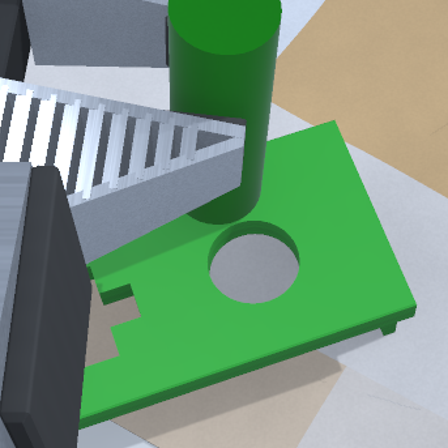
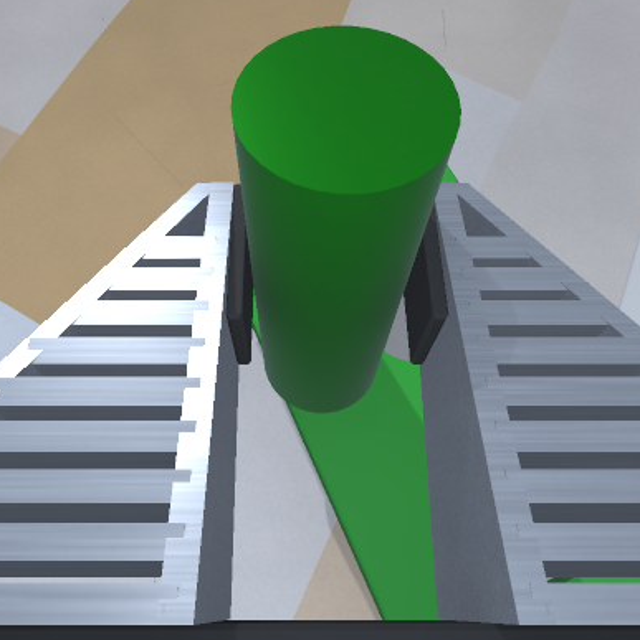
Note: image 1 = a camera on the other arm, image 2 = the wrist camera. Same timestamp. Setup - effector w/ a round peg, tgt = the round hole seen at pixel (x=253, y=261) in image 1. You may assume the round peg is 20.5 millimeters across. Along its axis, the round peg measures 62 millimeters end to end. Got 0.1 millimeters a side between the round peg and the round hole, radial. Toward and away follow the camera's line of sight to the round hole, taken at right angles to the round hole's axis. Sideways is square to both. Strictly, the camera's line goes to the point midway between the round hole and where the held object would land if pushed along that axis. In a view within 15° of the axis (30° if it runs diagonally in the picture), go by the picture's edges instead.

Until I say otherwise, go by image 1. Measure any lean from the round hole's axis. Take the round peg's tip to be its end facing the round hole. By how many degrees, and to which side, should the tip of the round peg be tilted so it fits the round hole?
5° to the right

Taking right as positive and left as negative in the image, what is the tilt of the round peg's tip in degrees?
-5°

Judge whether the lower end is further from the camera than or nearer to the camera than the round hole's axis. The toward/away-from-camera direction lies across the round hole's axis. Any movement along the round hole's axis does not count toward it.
further

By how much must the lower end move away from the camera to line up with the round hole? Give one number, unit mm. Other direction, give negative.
-19.5

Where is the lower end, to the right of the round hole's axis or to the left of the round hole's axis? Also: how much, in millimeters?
6.4 mm left

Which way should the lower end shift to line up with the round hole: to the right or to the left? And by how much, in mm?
6.4 mm right
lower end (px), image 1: (216, 185)
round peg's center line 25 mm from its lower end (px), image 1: (219, 123)
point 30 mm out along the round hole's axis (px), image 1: (247, 193)
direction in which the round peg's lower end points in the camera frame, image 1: [-0.08, 0.38, 0.92]
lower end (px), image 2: (320, 357)
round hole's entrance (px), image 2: (414, 309)
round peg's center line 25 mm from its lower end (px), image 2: (327, 292)
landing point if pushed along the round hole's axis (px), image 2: (320, 359)
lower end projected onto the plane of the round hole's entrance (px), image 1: (217, 188)

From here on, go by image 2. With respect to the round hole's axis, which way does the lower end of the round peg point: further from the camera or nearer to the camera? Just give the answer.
nearer

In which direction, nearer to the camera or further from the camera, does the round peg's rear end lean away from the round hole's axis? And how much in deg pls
5° further
